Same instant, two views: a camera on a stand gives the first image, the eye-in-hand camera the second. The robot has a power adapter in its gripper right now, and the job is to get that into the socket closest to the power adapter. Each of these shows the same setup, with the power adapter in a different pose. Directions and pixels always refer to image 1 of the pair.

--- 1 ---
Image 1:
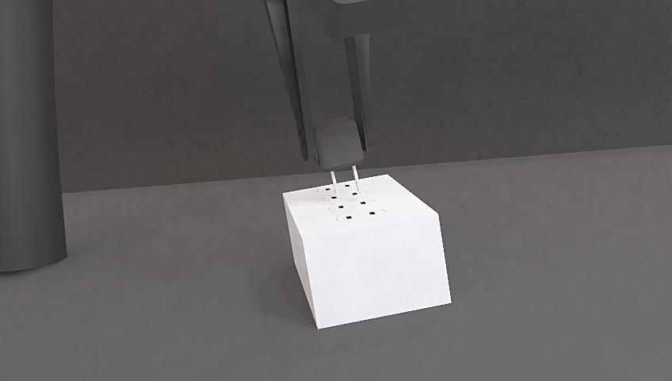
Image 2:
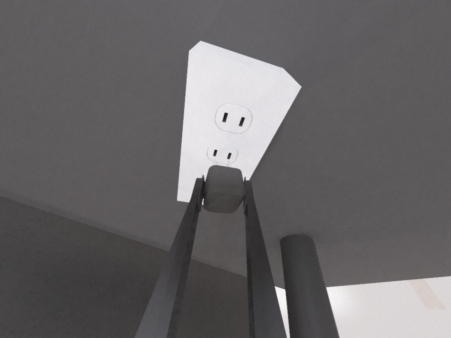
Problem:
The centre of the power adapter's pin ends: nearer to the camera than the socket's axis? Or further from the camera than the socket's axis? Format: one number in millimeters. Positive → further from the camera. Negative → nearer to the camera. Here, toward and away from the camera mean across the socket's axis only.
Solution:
4
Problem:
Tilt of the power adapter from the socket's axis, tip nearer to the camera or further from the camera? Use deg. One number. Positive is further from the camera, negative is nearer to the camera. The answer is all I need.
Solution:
3
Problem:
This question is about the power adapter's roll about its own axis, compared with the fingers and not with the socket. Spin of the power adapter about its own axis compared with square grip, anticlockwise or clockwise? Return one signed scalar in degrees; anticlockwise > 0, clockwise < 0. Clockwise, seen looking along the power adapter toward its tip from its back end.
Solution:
-15
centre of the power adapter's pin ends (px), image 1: [349, 195]
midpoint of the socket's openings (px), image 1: [351, 204]
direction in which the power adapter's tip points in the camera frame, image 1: [0.23, 0.95, 0.21]

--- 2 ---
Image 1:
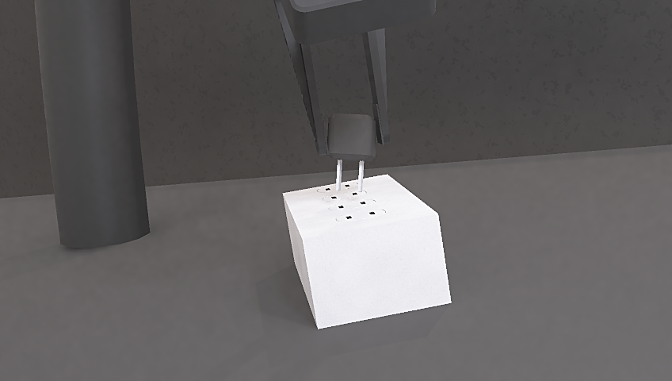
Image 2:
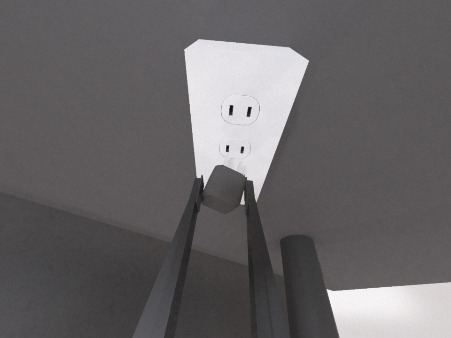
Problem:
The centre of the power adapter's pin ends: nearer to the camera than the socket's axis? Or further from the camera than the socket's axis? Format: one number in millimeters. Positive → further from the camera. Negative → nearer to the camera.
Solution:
5
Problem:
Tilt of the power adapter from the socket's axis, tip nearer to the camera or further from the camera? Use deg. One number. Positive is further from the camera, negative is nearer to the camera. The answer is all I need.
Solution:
-10
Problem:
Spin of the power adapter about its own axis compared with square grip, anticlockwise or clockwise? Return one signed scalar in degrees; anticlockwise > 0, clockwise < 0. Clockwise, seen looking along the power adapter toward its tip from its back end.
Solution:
-19
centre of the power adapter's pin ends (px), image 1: [349, 191]
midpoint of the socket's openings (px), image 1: [351, 204]
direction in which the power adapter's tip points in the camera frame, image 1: [-0.06, 1.00, -0.02]

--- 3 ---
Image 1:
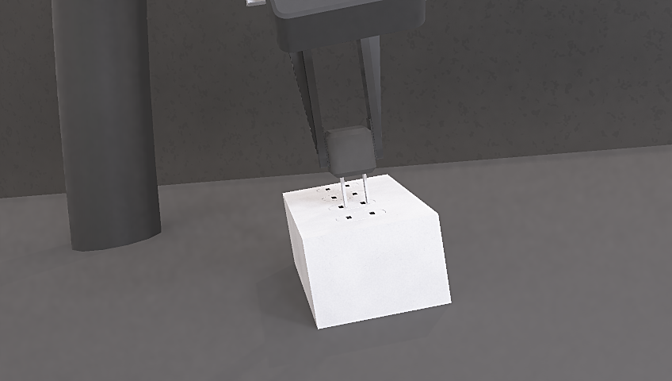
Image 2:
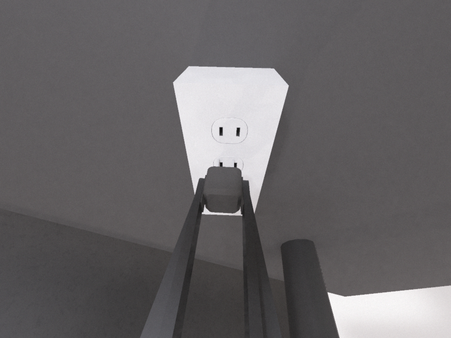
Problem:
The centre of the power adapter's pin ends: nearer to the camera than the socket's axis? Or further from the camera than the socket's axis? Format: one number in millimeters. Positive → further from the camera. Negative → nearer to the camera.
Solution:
-5
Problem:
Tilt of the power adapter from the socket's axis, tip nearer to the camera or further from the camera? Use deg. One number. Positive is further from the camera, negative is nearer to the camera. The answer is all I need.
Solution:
-2
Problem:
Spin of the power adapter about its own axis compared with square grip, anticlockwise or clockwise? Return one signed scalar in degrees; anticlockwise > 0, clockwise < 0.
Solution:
0
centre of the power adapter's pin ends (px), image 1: [357, 205]
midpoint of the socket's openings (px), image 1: [351, 204]
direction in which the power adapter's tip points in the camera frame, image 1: [0.15, 0.98, 0.13]
